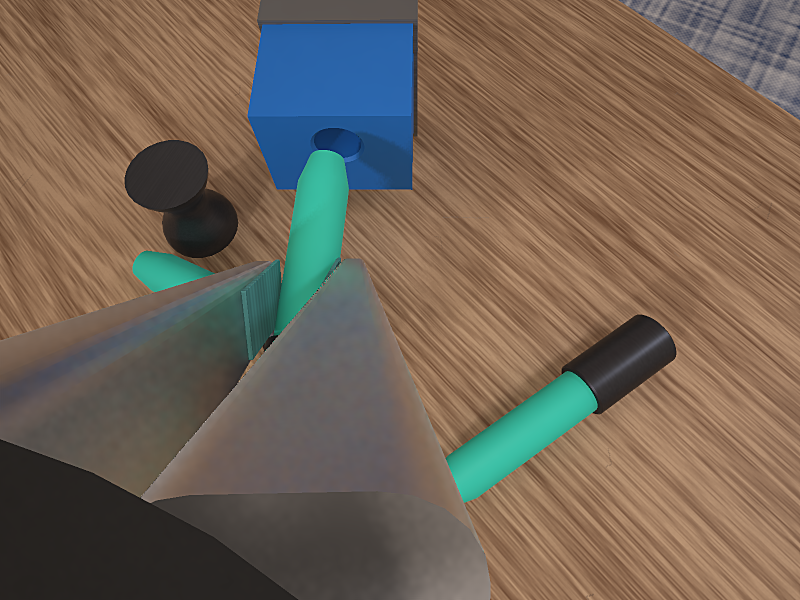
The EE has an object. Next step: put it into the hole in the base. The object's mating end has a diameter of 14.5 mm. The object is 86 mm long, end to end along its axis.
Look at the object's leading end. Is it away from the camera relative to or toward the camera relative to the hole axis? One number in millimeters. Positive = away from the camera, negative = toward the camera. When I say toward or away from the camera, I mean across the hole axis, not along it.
-9.2
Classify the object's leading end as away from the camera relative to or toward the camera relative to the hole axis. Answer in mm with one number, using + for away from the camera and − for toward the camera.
-9.2
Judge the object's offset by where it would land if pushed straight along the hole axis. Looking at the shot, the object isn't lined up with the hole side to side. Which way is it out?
Left
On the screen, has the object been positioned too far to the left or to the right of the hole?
It has been positioned too far to the left.
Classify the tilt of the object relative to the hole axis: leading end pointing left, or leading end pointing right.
right
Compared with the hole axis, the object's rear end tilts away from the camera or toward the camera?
away
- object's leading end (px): (327, 159)
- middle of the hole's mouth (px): (337, 146)
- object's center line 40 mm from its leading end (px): (308, 290)
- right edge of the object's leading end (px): (344, 162)
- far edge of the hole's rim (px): (336, 160)
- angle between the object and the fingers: 57°
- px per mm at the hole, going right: 3.2
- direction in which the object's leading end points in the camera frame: [0.09, -0.95, 0.29]
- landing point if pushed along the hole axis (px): (330, 125)
